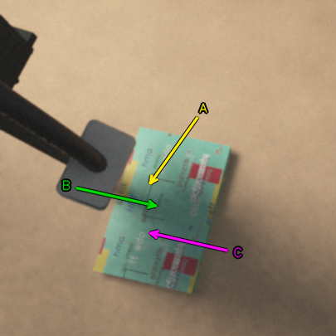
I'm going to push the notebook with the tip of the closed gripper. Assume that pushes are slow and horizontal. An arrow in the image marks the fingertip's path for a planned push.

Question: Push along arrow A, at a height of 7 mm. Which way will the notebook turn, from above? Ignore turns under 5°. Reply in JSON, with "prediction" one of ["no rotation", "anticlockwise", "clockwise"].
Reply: {"prediction": "anticlockwise"}

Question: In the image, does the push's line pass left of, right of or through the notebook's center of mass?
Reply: Left of it

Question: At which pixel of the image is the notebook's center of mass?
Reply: [166, 207]

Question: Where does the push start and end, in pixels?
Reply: From [197, 117] to [150, 183]
